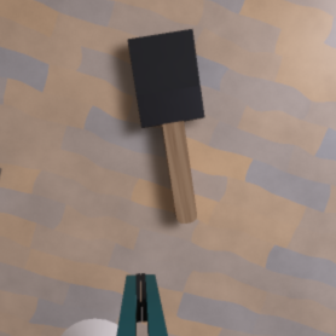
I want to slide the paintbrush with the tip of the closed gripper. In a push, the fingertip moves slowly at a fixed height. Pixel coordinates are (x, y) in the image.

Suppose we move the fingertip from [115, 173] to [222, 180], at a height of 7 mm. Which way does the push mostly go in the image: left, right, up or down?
right

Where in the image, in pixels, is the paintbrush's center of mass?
[170, 113]

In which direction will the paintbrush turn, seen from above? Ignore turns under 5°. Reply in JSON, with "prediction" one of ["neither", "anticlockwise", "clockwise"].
{"prediction": "anticlockwise"}
